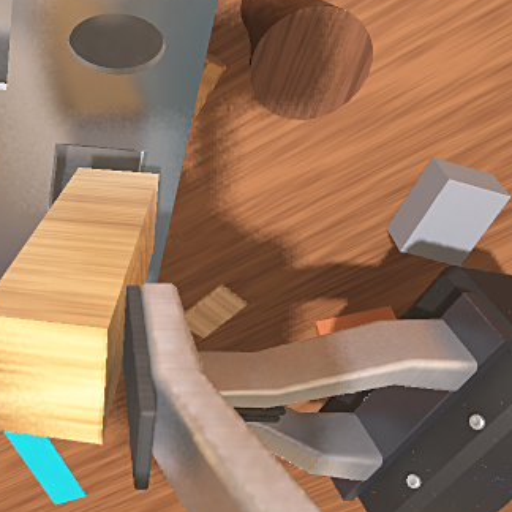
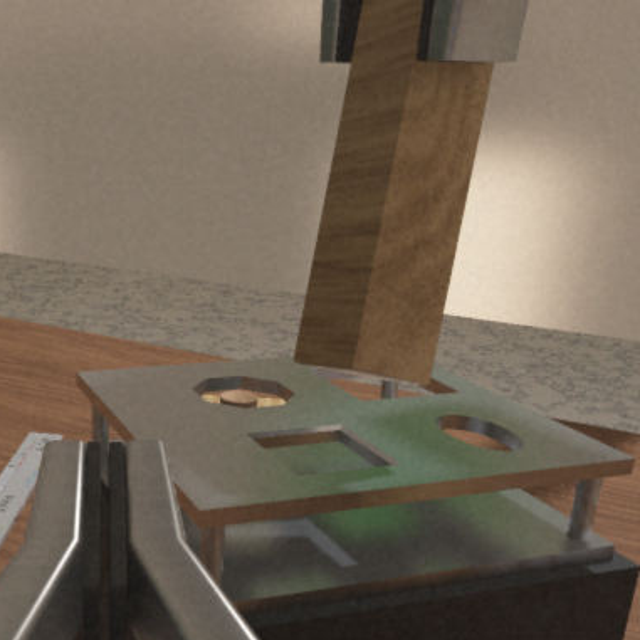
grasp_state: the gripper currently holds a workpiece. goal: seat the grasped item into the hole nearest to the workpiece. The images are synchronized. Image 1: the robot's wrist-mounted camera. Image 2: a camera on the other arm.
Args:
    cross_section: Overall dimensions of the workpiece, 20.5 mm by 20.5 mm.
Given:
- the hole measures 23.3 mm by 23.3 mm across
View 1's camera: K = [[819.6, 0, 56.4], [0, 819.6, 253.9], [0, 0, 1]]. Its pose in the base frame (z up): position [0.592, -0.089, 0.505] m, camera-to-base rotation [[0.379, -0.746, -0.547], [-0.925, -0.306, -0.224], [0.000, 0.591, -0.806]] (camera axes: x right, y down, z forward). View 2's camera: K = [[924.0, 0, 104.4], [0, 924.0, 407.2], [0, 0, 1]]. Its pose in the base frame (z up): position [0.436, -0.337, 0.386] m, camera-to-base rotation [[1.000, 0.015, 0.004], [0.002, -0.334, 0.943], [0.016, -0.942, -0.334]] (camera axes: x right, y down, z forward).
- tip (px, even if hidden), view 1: (116, 208)
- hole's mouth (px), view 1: (96, 186)
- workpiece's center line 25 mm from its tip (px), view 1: (102, 240)
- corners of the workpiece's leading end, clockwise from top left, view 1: (81, 169), (156, 175), (151, 247), (78, 240)
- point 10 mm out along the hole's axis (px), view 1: (97, 206)
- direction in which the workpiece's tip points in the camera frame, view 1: [0.20, -0.35, 0.92]
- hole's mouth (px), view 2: (321, 448)
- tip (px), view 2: (359, 374)
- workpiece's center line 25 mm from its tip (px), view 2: (381, 259)
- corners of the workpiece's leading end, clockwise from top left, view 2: (296, 363), (352, 370), (424, 385), (364, 377)
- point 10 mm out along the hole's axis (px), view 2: (325, 406)
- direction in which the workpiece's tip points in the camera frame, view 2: [-0.18, 0.98, 0.05]
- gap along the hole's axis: 0.018 m
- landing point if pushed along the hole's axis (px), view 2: (350, 452)
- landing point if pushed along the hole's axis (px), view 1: (112, 172)
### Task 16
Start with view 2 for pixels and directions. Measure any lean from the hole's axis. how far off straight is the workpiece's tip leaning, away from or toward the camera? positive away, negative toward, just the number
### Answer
-19°
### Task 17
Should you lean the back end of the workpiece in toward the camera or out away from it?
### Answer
toward
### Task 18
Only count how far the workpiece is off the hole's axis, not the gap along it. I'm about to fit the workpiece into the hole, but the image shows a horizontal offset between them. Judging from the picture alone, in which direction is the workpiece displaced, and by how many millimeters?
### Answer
Right, 6 mm.
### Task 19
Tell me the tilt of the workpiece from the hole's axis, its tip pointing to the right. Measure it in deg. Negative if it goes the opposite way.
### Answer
-5
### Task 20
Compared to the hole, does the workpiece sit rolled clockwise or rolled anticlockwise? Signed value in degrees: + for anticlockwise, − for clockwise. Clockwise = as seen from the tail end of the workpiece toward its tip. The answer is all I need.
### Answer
6
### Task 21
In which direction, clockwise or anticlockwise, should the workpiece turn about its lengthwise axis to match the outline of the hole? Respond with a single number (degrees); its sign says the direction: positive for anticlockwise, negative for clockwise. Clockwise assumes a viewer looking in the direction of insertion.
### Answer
-6
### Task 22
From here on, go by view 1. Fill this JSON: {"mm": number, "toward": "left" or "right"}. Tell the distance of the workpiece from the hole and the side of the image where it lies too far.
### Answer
{"mm": 5, "toward": "right"}
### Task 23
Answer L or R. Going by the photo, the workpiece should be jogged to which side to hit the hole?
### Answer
L
